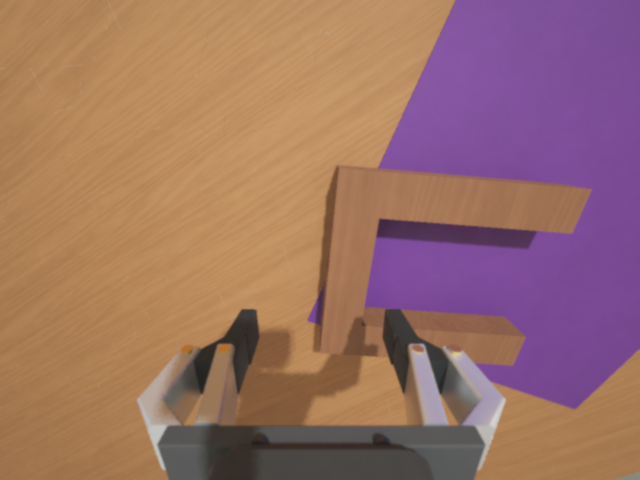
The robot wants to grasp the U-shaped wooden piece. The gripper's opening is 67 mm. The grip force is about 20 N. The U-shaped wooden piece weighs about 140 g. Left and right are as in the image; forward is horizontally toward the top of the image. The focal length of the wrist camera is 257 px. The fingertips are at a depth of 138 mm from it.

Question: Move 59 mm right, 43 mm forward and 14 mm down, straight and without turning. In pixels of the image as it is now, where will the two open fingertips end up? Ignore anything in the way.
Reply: [369, 238] and [497, 238]

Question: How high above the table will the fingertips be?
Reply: 47 mm

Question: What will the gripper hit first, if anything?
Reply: Nothing
